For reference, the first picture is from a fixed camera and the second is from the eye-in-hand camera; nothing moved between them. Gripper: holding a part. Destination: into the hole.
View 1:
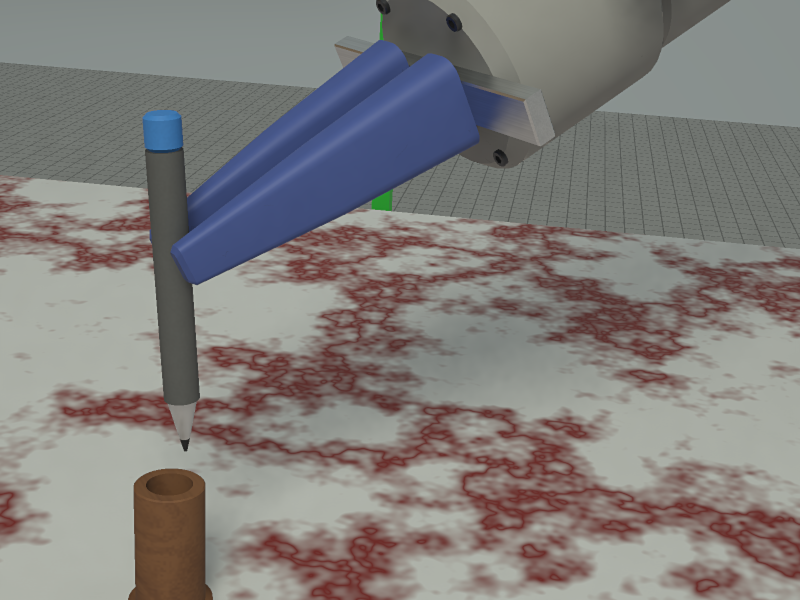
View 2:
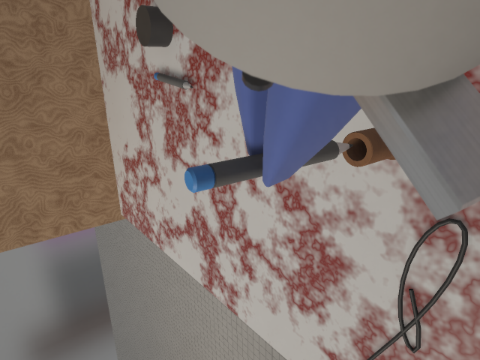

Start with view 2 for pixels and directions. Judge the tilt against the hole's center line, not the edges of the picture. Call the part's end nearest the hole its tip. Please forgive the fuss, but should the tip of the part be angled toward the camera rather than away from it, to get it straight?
No
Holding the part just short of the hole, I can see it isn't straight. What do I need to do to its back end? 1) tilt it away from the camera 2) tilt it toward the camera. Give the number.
2
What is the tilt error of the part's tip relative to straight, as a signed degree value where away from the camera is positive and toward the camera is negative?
-3°
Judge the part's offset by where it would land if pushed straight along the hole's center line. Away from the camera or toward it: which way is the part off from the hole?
toward
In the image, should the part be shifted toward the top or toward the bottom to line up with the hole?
Toward the bottom
